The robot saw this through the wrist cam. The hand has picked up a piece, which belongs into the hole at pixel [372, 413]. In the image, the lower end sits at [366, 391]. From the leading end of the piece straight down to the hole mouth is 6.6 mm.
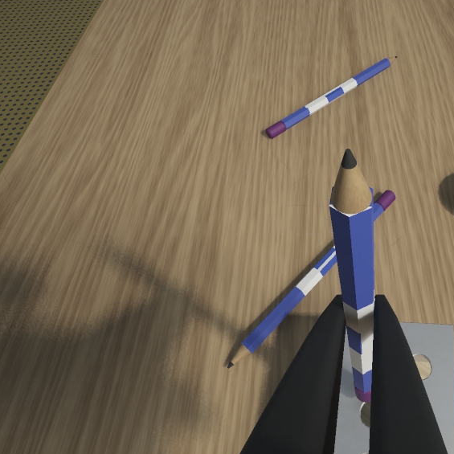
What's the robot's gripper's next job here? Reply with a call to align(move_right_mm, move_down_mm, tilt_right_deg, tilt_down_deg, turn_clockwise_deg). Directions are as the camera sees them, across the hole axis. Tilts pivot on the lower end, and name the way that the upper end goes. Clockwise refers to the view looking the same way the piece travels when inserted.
align(2.7, 6.5, 0, 1, 0)

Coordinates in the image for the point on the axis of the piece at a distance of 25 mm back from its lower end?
[364, 371]

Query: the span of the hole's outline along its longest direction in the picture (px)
29

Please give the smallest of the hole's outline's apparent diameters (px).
25

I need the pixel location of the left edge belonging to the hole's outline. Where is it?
[360, 413]

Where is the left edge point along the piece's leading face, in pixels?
[357, 390]

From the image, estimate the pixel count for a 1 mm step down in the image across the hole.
2.8

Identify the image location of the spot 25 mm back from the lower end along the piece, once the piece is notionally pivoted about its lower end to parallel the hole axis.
[364, 372]

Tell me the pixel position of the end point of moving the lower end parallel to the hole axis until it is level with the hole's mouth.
[366, 395]
